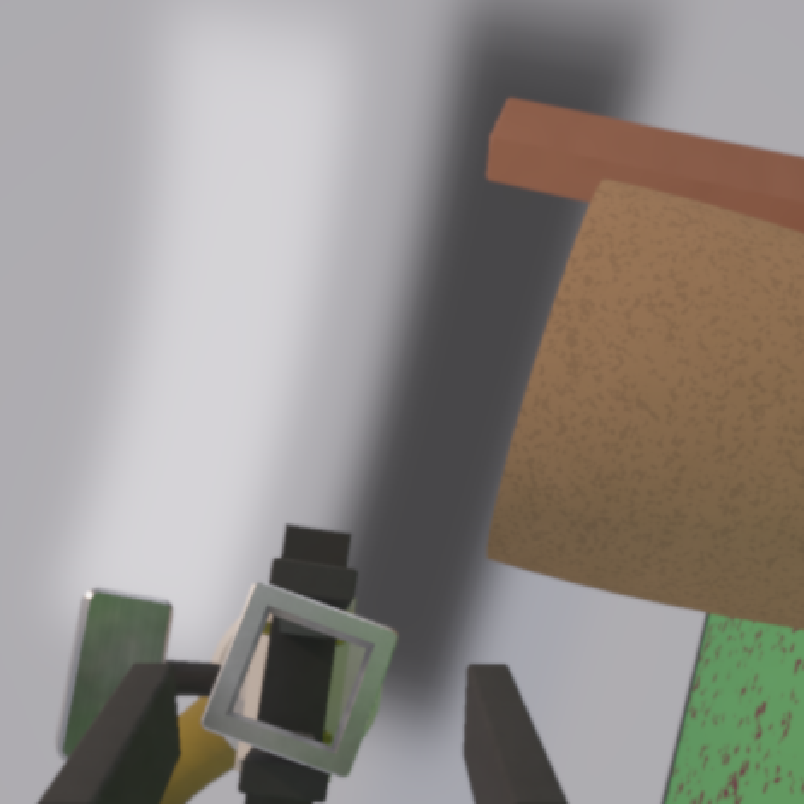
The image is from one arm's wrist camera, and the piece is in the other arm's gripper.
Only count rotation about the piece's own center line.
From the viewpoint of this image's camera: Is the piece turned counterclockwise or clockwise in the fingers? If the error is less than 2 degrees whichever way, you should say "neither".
Clockwise
